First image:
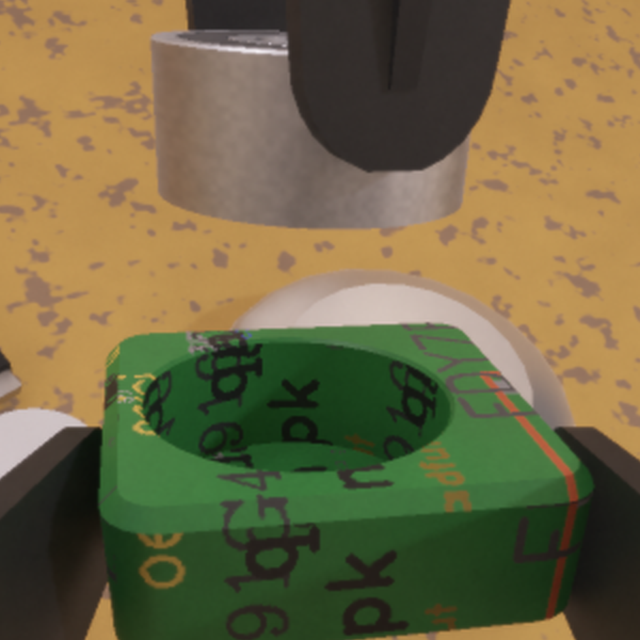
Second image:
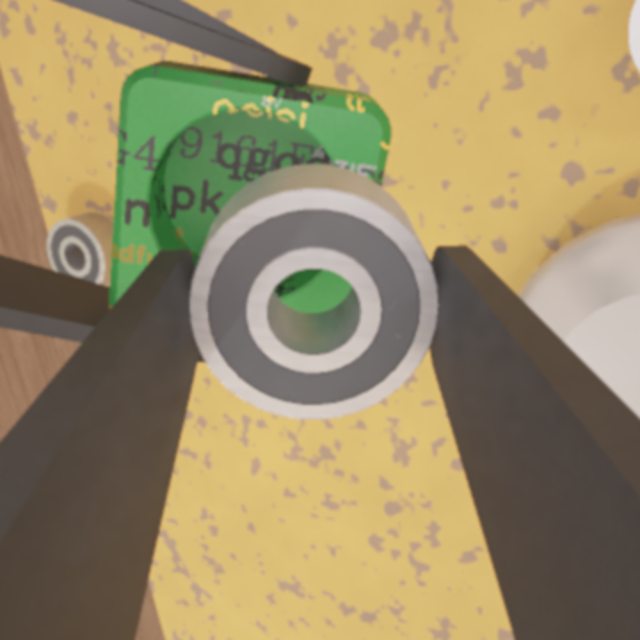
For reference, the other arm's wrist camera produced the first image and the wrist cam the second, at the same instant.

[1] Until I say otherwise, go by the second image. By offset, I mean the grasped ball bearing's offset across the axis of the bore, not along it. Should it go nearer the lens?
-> Yes
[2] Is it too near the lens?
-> No
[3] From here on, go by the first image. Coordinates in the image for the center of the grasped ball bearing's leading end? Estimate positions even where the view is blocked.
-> [310, 192]
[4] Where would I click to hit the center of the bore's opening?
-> [297, 394]
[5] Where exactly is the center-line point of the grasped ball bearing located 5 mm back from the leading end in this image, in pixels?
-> [312, 152]
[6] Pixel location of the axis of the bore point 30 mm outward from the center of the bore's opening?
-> [301, 155]
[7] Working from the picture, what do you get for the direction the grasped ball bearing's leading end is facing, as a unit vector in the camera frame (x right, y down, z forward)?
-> [-0.04, 0.86, 0.52]
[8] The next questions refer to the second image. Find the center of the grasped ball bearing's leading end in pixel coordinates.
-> [312, 274]
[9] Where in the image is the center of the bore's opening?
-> [246, 211]
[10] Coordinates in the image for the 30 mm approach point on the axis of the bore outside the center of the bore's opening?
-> [233, 255]
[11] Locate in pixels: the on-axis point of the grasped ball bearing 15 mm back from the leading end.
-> [313, 306]
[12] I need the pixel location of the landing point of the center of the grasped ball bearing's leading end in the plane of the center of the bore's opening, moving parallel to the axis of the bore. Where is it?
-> [311, 239]
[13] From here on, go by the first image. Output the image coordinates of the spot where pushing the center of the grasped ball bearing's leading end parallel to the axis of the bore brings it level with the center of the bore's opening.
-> [307, 353]
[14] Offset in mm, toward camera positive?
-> -14.6 mm
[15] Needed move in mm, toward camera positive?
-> 14.6 mm
